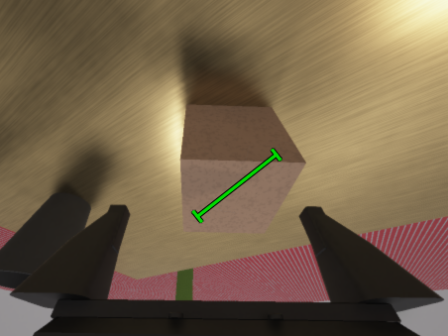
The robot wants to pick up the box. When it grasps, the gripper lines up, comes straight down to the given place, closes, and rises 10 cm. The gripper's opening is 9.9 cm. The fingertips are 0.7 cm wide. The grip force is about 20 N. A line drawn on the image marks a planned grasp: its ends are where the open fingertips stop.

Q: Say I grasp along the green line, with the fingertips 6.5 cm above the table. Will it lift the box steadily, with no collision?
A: No
